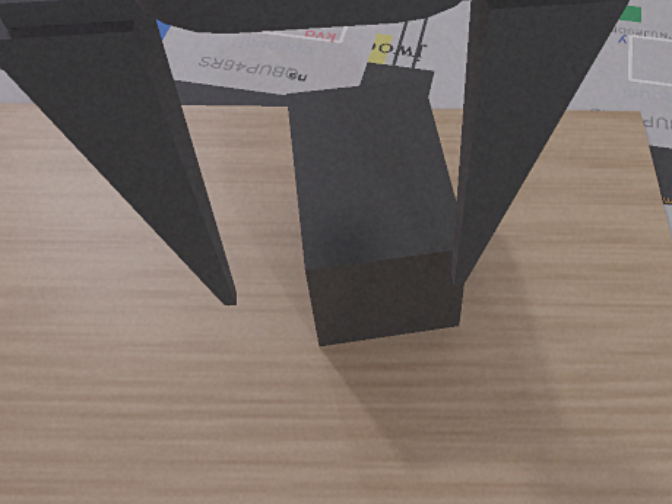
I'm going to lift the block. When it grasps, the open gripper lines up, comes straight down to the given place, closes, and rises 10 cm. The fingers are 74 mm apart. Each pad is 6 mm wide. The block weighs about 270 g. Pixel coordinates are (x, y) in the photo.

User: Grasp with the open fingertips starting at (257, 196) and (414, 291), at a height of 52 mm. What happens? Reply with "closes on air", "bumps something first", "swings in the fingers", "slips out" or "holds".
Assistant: slips out
